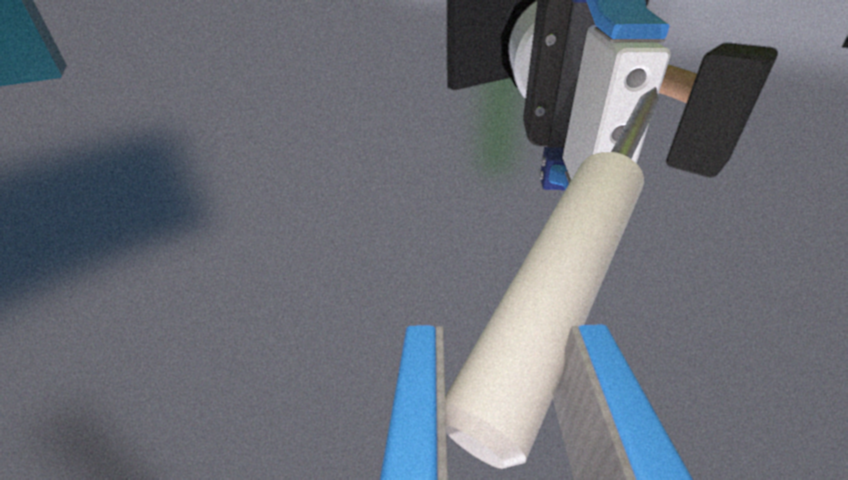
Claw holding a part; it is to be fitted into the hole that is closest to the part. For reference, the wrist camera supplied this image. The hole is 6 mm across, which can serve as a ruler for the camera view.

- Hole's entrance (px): (637, 78)
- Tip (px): (655, 87)
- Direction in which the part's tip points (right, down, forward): [0.54, -0.67, 0.51]
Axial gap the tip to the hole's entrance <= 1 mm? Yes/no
No
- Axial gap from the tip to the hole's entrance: 22.1 mm
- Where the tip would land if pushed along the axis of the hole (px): (630, 66)
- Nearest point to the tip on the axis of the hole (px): (663, 101)
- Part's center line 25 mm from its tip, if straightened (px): (696, 122)
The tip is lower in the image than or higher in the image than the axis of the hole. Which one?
Higher
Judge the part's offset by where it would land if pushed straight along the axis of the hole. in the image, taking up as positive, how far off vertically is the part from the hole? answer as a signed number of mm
+3.5 mm
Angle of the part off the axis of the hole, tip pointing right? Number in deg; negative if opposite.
26
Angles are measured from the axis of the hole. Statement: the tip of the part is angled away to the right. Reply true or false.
true
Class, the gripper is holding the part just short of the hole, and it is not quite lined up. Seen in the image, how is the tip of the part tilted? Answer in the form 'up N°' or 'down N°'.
up 14°
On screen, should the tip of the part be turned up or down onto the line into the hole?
down
